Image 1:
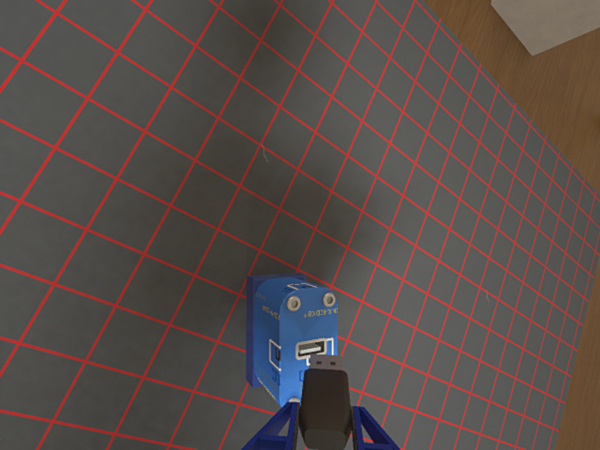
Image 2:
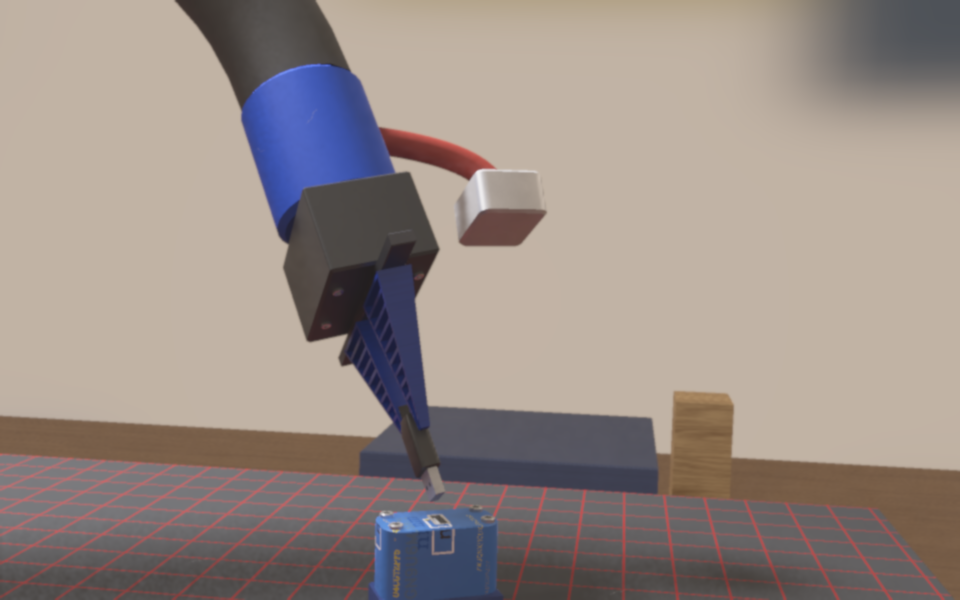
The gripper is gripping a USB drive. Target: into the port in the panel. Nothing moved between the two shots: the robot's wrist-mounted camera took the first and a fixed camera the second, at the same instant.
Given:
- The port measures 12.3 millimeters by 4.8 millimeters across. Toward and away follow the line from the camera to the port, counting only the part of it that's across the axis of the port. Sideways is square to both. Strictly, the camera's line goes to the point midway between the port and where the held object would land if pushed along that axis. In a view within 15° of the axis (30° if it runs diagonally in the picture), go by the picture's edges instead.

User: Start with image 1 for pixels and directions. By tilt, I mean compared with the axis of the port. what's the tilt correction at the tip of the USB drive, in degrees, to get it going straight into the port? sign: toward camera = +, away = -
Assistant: +19°
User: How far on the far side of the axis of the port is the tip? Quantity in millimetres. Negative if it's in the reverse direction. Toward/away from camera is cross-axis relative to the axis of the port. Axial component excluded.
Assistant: 1.3
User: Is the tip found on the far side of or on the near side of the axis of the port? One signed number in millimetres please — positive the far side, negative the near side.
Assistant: 1.3
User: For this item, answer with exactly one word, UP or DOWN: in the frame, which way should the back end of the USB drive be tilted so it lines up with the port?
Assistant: UP
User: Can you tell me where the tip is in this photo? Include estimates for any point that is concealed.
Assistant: (325, 359)
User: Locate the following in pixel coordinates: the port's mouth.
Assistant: (311, 348)
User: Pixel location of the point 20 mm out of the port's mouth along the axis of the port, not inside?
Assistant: (338, 367)
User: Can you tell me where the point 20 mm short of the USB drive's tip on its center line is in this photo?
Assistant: (325, 395)
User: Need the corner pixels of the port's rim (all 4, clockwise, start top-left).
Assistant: (298, 345), (324, 340), (324, 352), (298, 357)
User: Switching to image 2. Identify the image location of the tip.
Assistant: (437, 497)
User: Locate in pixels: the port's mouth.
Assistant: (438, 519)
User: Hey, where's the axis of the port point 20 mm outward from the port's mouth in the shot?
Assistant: (439, 473)
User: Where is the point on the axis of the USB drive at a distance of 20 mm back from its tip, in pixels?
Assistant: (422, 454)
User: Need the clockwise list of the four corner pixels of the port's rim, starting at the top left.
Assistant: (429, 515), (439, 515), (448, 523), (437, 523)
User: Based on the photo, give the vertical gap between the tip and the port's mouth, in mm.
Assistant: 10.0
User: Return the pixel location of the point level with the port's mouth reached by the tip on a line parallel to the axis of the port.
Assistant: (437, 520)
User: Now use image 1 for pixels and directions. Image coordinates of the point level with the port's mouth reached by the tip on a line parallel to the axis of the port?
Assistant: (313, 350)
